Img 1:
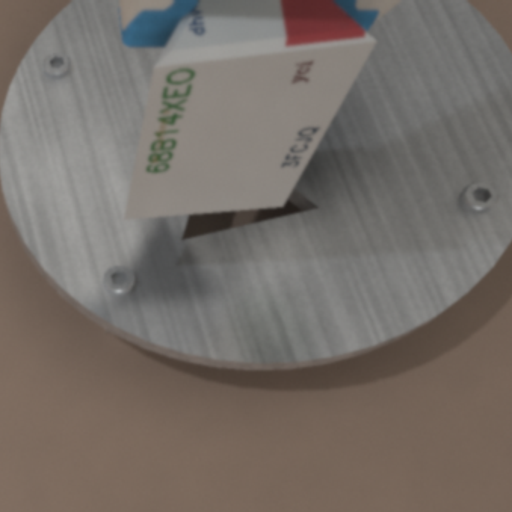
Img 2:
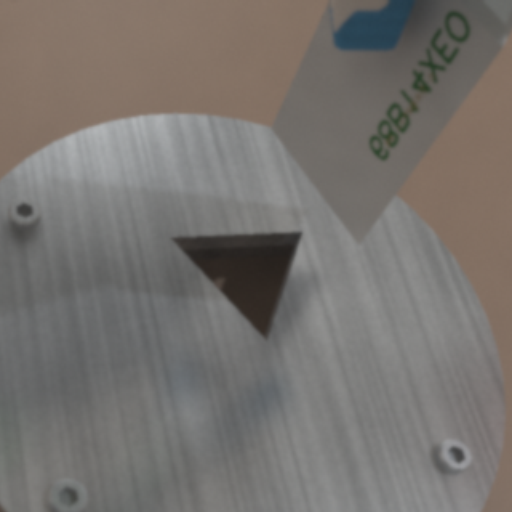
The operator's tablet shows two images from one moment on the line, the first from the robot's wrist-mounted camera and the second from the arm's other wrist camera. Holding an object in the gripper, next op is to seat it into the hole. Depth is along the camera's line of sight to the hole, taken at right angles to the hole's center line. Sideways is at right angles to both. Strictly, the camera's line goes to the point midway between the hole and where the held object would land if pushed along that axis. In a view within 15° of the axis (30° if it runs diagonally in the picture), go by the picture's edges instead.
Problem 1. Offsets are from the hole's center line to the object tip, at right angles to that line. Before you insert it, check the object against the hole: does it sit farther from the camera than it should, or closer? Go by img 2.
Farther
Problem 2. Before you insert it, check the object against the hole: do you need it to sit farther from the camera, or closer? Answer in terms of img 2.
Closer
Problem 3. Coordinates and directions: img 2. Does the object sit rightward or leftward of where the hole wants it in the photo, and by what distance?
Rightward, 6.5 mm
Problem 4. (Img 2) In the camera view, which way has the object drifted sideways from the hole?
To the right
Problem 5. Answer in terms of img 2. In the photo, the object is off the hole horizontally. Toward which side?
The right side
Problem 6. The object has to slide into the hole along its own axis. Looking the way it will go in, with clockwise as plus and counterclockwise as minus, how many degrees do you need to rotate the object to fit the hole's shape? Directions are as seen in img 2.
-10.3°
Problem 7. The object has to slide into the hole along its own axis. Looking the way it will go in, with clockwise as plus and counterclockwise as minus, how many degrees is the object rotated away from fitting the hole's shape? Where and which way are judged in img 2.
+10.3°
